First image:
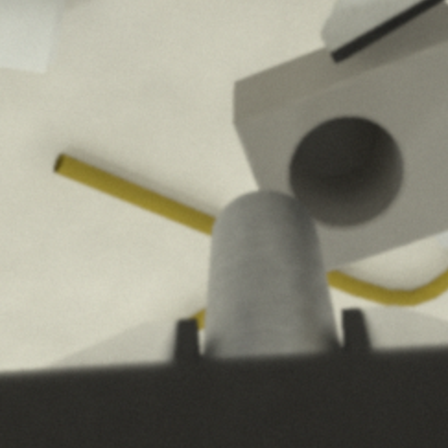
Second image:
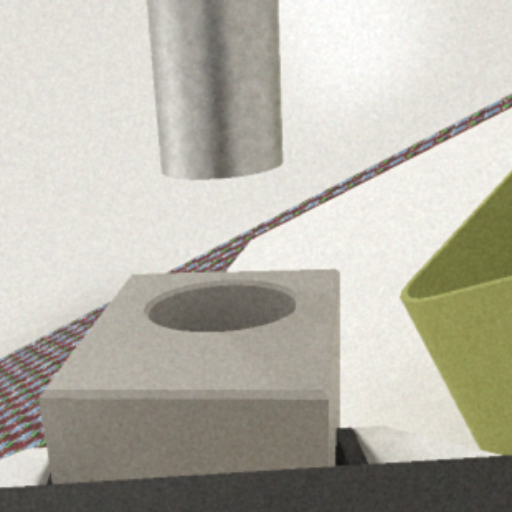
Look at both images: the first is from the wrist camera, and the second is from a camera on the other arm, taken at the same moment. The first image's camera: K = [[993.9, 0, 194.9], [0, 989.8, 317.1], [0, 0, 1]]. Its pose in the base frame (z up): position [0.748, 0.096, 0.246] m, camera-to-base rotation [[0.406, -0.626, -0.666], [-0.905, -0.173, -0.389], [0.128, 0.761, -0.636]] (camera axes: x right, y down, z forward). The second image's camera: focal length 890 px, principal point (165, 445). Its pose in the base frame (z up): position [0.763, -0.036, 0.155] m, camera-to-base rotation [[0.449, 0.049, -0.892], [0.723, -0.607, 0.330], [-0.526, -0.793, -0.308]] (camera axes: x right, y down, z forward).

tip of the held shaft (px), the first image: (264, 241)
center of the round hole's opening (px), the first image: (346, 173)
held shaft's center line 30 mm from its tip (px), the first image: (269, 324)
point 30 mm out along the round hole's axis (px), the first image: (368, 237)
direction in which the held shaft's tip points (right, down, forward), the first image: [0.04, -0.41, 0.91]
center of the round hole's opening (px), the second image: (221, 304)
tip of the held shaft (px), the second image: (221, 166)
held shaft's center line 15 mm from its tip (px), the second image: (214, 41)
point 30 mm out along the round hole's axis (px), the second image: (205, 39)
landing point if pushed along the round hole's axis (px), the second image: (227, 268)
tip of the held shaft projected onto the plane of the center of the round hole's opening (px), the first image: (262, 212)

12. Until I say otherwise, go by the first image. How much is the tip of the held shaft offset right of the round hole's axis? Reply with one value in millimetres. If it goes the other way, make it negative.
-14.4

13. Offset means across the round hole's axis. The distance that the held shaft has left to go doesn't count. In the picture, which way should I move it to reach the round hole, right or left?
right

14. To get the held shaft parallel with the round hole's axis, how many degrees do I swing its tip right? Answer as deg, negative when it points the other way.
0.0

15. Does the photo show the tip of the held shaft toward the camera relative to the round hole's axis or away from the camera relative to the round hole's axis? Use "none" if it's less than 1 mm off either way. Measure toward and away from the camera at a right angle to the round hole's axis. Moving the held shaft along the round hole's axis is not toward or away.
away

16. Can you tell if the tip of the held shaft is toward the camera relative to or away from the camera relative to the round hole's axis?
away

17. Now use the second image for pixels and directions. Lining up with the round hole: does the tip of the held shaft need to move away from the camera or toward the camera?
toward

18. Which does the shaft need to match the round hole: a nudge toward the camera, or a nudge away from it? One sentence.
It needs a nudge toward the camera.
